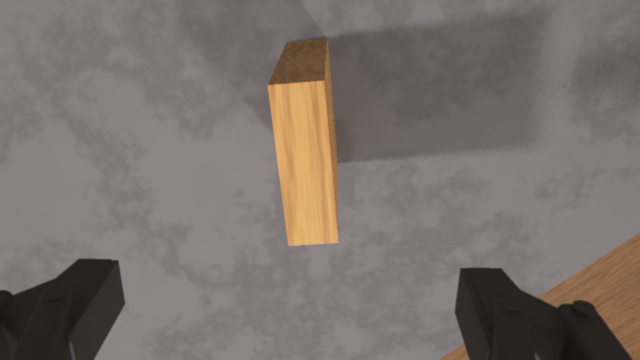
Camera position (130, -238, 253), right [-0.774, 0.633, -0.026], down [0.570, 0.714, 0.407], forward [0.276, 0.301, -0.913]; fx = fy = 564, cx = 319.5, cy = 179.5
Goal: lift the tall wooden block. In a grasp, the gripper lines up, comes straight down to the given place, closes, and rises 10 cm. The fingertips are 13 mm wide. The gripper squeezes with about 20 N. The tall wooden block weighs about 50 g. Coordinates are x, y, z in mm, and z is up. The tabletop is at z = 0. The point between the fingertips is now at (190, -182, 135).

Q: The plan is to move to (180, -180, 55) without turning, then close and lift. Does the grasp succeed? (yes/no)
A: yes
